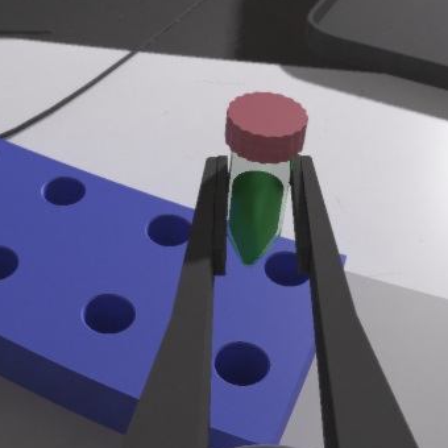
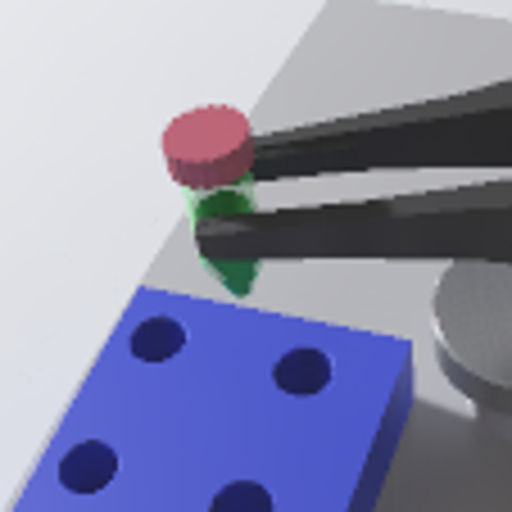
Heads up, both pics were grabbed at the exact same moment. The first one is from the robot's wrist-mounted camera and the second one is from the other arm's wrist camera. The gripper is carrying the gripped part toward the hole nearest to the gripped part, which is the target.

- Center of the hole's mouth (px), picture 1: (241, 363)
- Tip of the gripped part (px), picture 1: (248, 263)
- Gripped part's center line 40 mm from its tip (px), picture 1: (265, 127)
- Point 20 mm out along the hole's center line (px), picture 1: (247, 314)
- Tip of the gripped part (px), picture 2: (243, 293)
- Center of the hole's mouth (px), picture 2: (304, 370)
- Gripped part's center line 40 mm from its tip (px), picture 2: (208, 147)
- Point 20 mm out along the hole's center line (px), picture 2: (292, 313)
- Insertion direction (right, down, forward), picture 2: [0.04, 0.61, 0.79]
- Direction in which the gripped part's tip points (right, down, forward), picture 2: [0.04, 0.62, 0.78]
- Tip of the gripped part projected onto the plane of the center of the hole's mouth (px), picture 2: (263, 376)
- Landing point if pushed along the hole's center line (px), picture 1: (239, 335)

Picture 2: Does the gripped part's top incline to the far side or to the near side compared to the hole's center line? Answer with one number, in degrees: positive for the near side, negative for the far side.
-1

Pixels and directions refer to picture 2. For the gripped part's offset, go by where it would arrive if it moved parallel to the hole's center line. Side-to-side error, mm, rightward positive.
-9 mm

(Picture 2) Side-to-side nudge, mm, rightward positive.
9 mm
